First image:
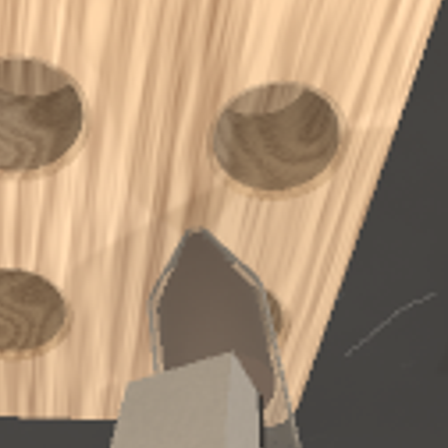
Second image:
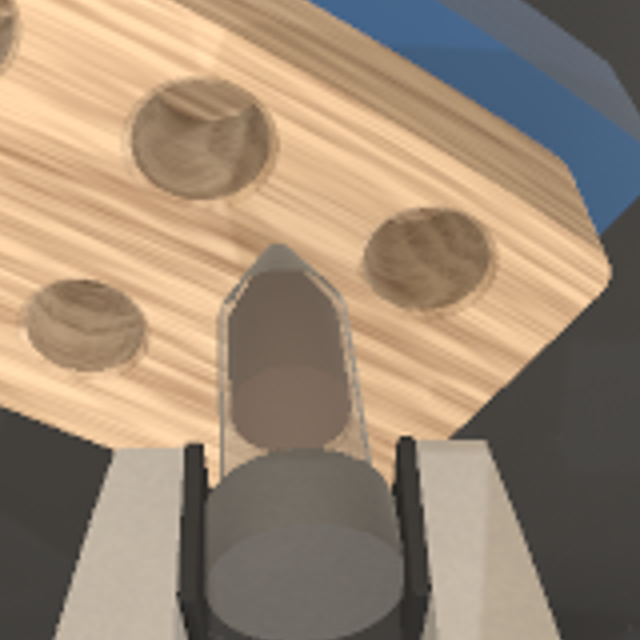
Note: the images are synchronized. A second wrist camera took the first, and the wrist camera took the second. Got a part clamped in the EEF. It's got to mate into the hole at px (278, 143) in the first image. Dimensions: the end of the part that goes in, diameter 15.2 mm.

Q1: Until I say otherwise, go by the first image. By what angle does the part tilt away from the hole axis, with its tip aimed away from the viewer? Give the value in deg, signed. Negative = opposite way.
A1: -3
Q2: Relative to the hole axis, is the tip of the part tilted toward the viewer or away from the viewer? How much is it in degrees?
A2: 3 deg toward
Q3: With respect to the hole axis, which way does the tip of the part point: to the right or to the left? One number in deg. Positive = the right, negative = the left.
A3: -1
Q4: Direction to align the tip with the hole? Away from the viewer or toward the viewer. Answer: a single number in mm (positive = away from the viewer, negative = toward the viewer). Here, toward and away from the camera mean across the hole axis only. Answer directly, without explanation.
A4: -12.3
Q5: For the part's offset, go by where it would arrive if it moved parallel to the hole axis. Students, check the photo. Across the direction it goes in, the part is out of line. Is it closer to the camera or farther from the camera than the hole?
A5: Farther
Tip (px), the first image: (196, 237)
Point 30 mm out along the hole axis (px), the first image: (316, 287)
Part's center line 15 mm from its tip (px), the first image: (208, 310)
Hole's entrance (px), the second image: (199, 146)
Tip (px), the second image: (277, 255)
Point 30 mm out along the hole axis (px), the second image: (180, 301)
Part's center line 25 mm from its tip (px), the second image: (288, 386)
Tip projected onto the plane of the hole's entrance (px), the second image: (277, 250)
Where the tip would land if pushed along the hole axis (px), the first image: (195, 232)
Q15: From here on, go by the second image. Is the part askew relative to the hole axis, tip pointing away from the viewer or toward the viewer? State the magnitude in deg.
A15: 1 deg away
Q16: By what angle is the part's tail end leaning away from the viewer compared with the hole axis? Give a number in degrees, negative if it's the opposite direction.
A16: -1
